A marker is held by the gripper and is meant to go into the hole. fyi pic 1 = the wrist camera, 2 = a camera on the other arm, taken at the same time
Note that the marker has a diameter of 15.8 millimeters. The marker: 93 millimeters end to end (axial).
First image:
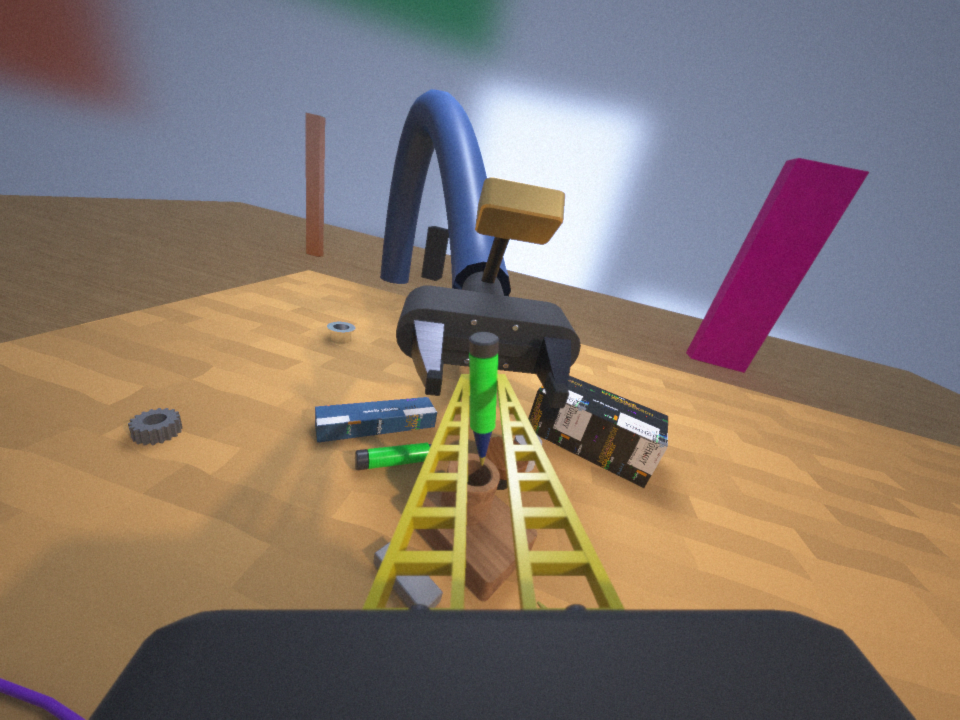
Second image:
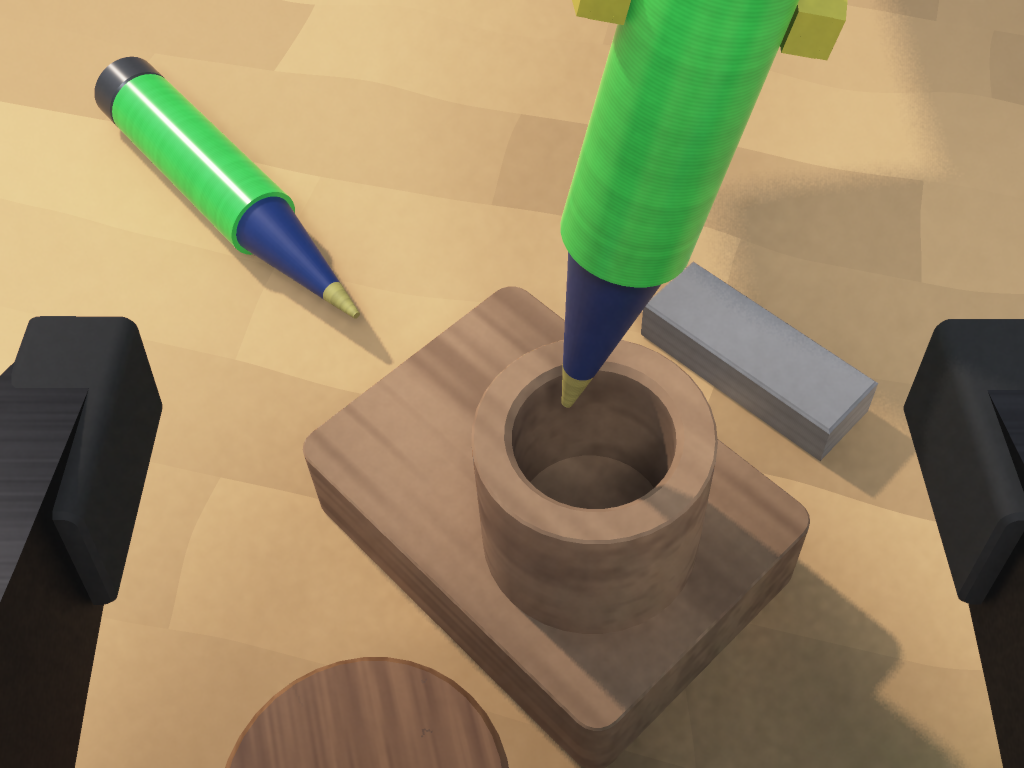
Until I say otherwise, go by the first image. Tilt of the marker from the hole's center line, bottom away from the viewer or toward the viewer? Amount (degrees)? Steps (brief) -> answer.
If it were straight, the marker would be seen about 48° from end-on
It's seen about 44° from end-on
Its upper end leans 48 - 44 = 4° toward the viewer, so its bottom points away from the viewer
Answer: Away, 4°

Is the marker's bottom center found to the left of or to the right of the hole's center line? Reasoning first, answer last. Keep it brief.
Bottom at (482, 464), hole at (474, 471)
Gap along the axis ≈ 7.2 mm
Pushed straight in, it lands at (479, 472)
Its miss has a component of 5.8 px to the right
Scale that way ≈ 1.5 px/mm
Offset = 5.8 / 1.5 = 3.9 mm
Answer: Right

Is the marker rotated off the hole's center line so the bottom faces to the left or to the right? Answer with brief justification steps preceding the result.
Bottom at (482, 464)
50 mm back along its center line: (482, 402)
If it were straight, that would be at (499, 401)
The difference has a component of 15.9 px to the left
At about 1.69 px/mm, that's 15.9 / 1.69 = 9.4 mm
Its upper end leans asin(9.4 / 50) = 11° that way, so its bottom points to the right
Answer: Right
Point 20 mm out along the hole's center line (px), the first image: (480, 448)
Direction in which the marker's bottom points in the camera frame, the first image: [0.00, 0.88, 0.48]
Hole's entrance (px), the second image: (593, 433)
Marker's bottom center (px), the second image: (567, 402)
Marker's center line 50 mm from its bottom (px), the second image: (664, 128)
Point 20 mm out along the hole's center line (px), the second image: (597, 349)
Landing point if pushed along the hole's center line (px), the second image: (566, 430)
